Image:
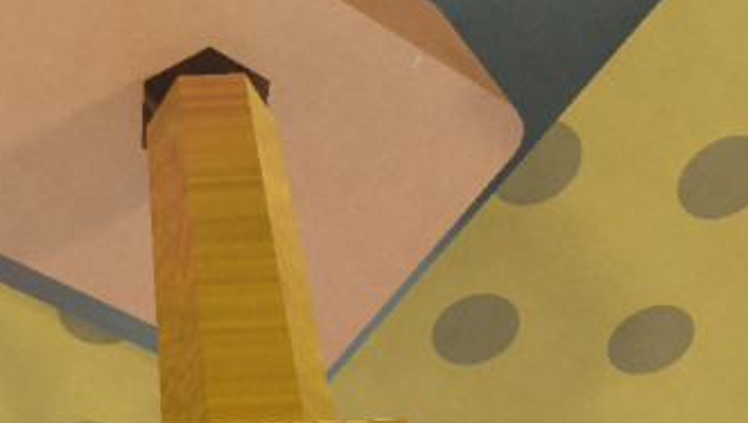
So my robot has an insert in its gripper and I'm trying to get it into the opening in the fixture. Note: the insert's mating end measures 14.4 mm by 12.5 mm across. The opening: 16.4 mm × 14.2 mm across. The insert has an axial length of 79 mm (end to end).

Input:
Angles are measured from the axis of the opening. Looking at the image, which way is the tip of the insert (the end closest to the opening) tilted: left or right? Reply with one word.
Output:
right
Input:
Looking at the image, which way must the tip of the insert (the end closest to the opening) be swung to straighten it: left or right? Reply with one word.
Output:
left
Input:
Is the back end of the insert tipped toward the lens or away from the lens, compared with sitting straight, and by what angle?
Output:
Away from the lens, 6°
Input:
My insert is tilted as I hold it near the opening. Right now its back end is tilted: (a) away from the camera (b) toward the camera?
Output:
a
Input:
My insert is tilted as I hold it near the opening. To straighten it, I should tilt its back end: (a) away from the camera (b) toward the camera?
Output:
b
